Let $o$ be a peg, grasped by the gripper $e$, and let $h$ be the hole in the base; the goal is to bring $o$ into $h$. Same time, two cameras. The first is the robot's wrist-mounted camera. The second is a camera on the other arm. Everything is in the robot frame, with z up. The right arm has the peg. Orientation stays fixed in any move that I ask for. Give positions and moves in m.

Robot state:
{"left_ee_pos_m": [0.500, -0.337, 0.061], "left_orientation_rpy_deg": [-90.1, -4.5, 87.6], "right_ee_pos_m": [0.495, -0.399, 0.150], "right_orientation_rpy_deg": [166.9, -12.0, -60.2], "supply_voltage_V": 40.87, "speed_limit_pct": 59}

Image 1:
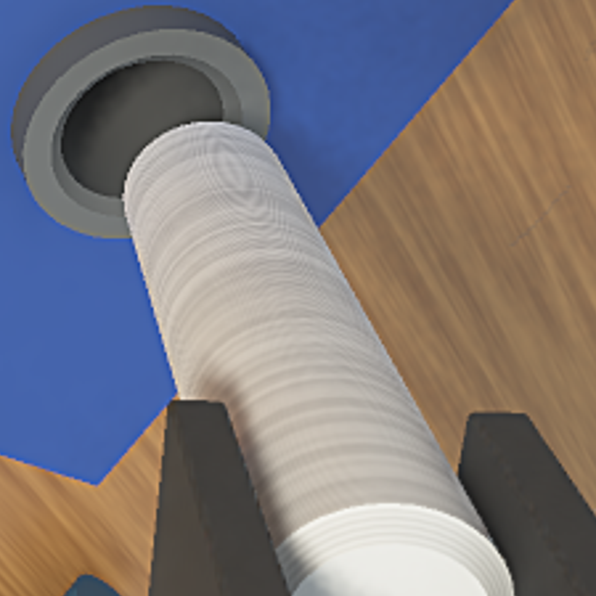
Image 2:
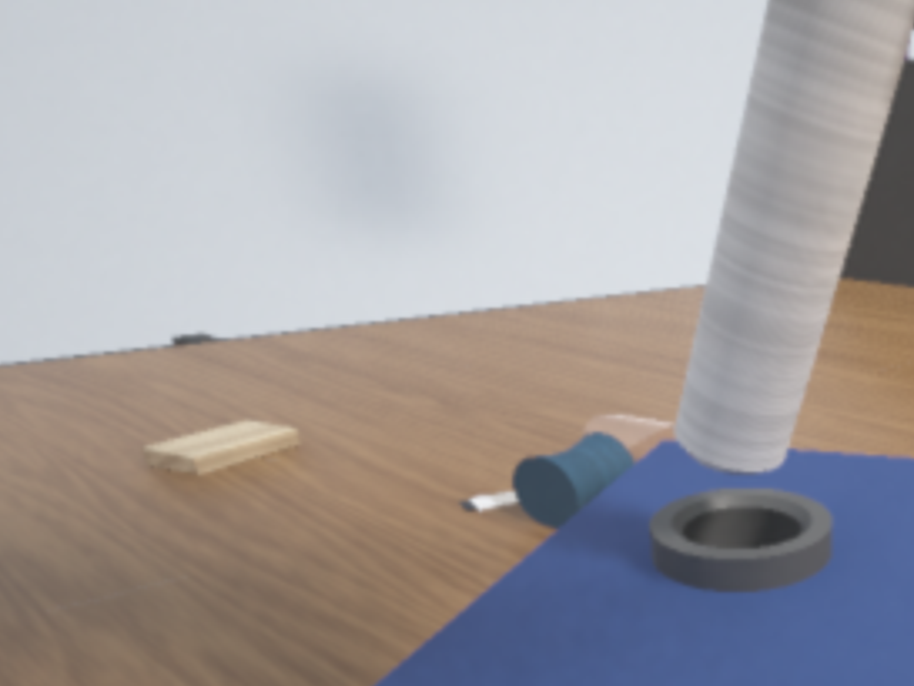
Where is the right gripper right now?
[0.495, -0.399, 0.150]
